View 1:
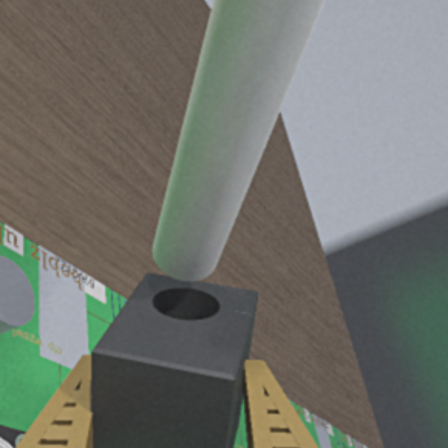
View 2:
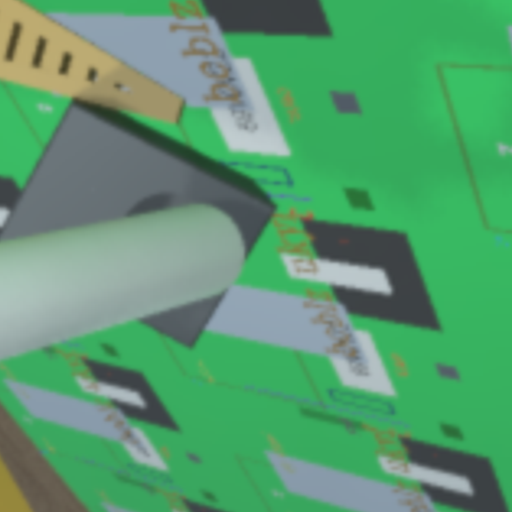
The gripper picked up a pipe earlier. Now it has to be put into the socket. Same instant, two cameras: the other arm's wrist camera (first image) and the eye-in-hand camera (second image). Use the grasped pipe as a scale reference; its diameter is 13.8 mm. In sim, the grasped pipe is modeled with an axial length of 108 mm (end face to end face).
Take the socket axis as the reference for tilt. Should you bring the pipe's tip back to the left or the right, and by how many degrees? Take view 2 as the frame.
The left, 31.0°
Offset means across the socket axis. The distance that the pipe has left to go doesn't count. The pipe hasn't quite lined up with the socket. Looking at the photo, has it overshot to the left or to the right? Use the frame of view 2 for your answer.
It has overshot to the right.
